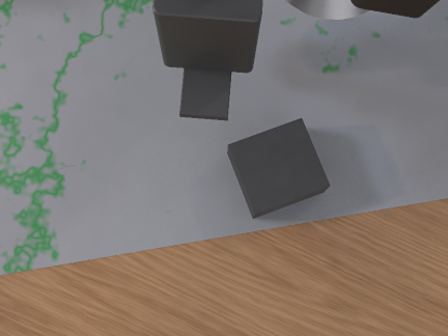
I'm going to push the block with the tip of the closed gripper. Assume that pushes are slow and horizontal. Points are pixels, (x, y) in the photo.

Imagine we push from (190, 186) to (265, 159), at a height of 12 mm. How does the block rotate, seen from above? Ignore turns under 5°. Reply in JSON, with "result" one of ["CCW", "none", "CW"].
{"result": "CW"}
